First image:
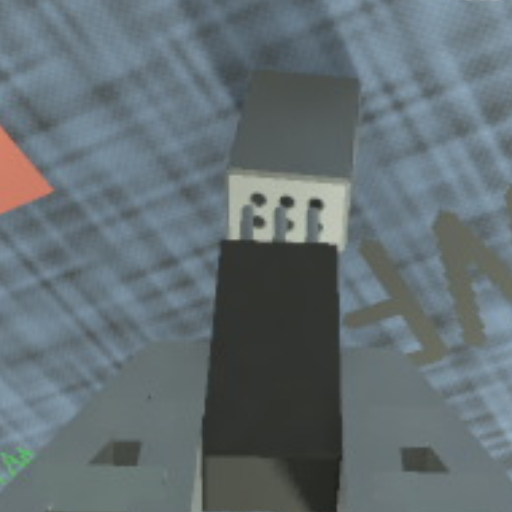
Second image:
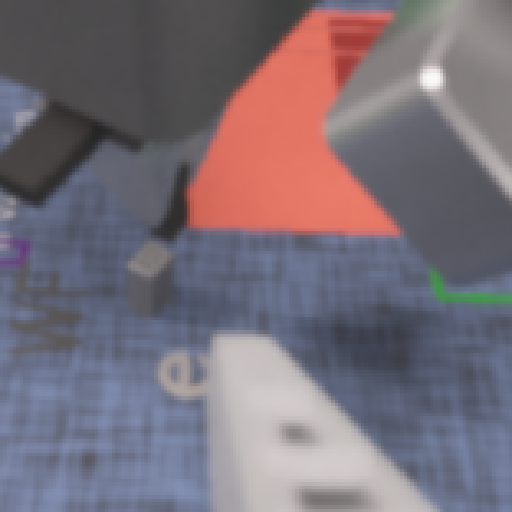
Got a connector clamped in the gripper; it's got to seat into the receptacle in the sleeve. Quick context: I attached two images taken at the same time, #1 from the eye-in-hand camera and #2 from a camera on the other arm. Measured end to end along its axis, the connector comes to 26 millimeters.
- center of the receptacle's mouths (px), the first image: (286, 213)
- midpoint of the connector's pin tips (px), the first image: (280, 223)
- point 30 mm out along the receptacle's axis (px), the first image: (237, 480)
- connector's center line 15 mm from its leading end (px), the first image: (275, 358)
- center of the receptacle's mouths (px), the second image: (151, 258)
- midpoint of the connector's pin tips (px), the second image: (171, 243)
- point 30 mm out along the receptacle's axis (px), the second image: (151, 169)
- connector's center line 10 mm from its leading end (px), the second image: (169, 216)
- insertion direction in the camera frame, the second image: [-0.01, 0.69, 0.72]
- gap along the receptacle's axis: 9 mm
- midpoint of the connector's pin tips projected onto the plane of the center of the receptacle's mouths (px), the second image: (170, 268)
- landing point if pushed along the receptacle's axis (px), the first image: (292, 157)

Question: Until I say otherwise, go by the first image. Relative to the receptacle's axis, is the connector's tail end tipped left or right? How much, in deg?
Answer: 5° right

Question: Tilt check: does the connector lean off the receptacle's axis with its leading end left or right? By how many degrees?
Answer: 5° left

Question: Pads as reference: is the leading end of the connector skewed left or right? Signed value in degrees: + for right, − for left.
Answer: 0

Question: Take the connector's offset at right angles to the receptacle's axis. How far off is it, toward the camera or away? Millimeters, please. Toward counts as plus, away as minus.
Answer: +6 mm

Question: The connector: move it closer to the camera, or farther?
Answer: Farther
